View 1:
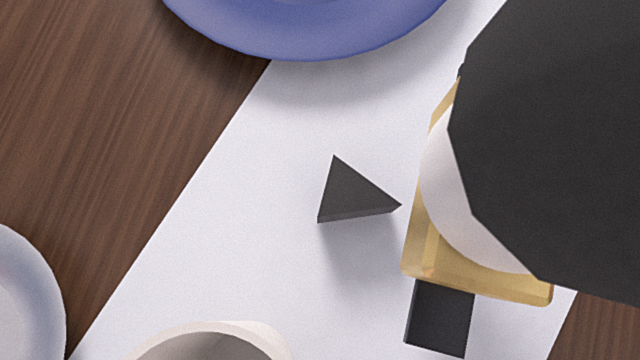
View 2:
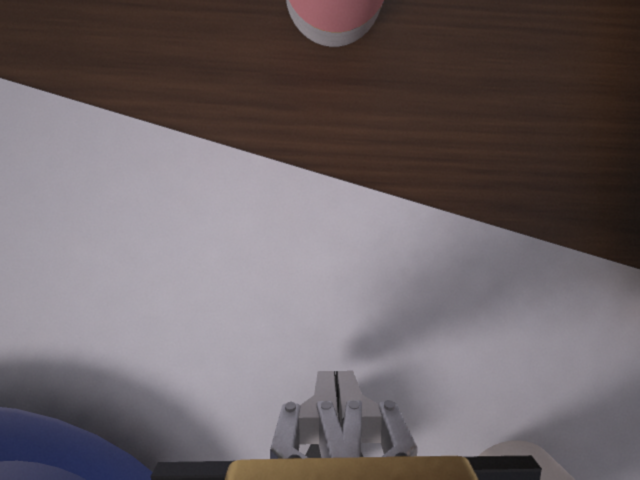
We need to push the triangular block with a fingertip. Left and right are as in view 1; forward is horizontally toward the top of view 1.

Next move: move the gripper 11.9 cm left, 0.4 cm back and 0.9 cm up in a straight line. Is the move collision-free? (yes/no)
no
